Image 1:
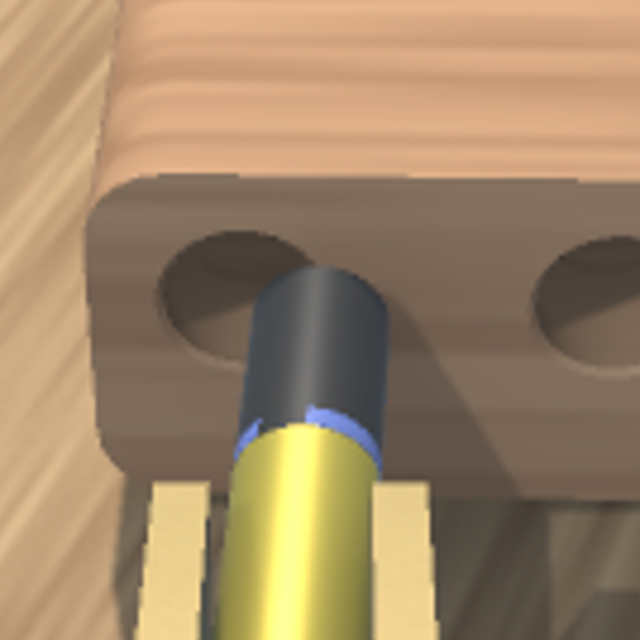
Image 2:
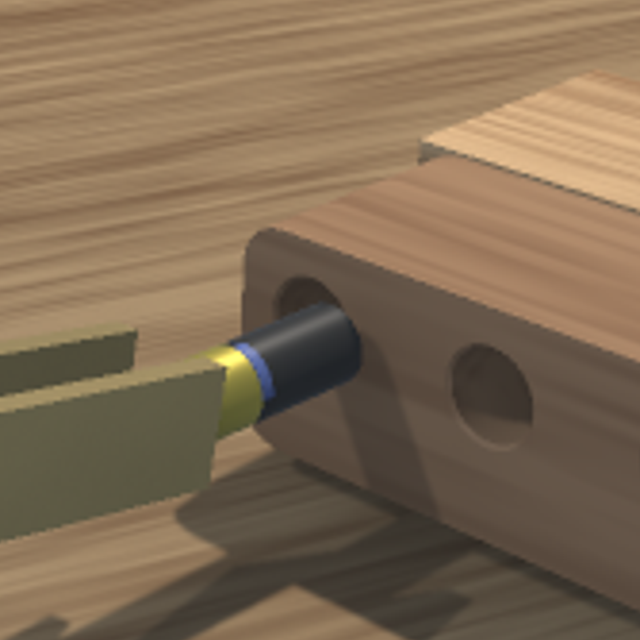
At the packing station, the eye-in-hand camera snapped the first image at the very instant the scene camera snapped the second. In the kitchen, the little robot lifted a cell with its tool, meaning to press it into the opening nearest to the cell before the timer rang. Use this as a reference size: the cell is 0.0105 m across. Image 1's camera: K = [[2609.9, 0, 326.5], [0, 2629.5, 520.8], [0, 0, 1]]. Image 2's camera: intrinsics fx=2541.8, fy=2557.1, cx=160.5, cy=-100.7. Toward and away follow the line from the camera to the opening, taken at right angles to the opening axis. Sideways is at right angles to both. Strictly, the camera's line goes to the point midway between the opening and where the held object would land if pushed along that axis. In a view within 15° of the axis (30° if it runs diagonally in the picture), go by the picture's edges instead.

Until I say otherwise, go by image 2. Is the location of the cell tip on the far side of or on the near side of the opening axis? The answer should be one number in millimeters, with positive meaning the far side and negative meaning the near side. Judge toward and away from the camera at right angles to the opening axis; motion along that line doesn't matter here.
-5.2
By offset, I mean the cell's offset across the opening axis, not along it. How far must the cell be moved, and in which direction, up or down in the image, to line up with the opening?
3.0 mm up
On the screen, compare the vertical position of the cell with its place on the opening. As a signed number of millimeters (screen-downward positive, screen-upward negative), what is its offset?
+3.0 mm
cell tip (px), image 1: (321, 319)
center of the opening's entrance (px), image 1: (243, 303)
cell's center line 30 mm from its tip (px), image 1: (296, 593)
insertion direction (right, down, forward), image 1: [0.02, -0.67, 0.74]
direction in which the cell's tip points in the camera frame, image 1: [0.05, -0.67, 0.74]
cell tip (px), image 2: (333, 342)
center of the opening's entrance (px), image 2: (311, 326)
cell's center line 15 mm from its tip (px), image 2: (252, 377)
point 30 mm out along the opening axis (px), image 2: (150, 399)
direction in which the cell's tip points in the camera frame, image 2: [0.71, -0.17, 0.68]
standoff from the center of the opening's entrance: 2.7 mm
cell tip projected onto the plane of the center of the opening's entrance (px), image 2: (346, 336)
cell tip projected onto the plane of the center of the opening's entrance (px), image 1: (322, 297)
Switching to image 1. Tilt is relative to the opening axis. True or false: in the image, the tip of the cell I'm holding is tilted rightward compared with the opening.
True
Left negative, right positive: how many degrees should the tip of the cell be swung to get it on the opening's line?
-2°
